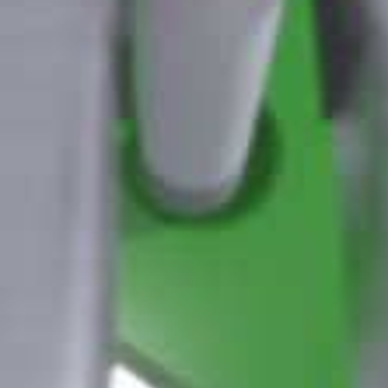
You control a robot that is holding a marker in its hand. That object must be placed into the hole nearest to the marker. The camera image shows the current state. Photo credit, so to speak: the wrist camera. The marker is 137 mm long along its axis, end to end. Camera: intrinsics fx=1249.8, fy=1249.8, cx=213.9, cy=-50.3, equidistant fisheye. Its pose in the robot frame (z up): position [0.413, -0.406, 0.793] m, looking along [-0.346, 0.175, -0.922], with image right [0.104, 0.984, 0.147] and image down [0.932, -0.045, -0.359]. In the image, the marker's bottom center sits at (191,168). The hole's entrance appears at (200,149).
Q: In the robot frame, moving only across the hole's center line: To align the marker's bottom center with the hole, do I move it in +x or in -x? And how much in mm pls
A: 3 mm -x
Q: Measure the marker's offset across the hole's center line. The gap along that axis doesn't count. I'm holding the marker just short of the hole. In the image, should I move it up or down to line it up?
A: up
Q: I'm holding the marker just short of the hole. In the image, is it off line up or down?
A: down
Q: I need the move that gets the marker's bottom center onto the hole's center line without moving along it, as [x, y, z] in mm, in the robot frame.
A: [-2.9, 1.7, 0.0]
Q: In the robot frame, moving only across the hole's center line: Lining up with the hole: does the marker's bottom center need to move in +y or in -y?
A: +y
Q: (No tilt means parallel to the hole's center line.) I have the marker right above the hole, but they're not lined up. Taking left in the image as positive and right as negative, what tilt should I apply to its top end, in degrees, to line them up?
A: -6°
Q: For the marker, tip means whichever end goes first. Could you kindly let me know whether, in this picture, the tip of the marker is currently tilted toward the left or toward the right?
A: The tip is tilted toward the right.
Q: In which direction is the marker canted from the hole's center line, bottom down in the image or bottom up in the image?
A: down
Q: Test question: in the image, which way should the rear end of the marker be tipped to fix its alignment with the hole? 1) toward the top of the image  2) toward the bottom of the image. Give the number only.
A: 2
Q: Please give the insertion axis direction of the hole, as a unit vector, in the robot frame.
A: [0.00, 0.00, -1.00]
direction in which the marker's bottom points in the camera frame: [-0.05, 0.44, 0.90]
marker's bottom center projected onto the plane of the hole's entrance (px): (189,171)
